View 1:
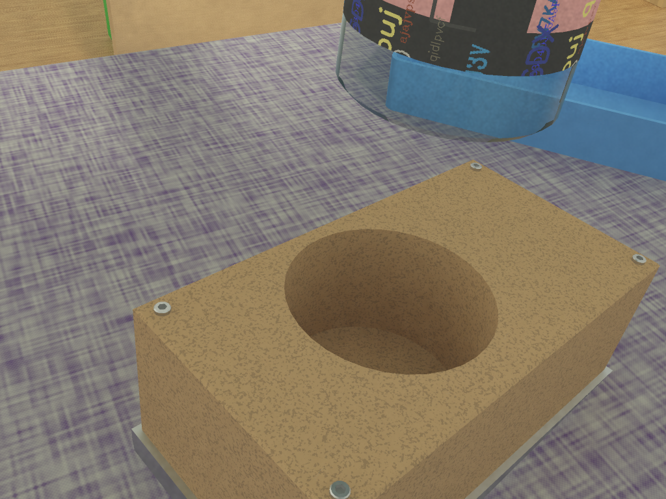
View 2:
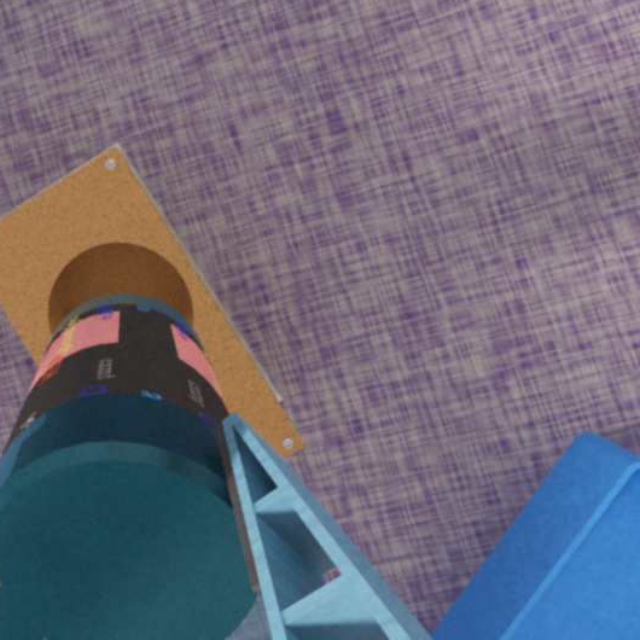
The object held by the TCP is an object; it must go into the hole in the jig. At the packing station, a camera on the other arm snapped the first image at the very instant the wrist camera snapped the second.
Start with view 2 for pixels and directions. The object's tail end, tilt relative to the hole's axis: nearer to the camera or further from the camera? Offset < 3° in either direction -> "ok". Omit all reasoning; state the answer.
ok
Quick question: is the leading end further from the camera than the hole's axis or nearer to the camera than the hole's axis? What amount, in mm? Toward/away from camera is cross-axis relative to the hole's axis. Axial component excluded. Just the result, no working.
further, 2.7 mm
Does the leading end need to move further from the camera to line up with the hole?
no
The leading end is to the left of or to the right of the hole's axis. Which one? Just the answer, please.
right
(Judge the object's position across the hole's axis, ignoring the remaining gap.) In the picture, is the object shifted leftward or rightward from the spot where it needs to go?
It's shifted rightward.
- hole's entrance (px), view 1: (391, 292)
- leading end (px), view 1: (445, 90)
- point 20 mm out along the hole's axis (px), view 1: (404, 237)
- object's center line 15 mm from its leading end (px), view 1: (460, 28)
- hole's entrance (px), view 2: (119, 314)
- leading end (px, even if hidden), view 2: (125, 372)
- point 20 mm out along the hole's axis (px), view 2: (118, 327)
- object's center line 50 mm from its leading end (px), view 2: (124, 447)
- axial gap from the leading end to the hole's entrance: 61.4 mm
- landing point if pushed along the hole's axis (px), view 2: (125, 321)
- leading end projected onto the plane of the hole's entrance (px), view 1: (398, 286)
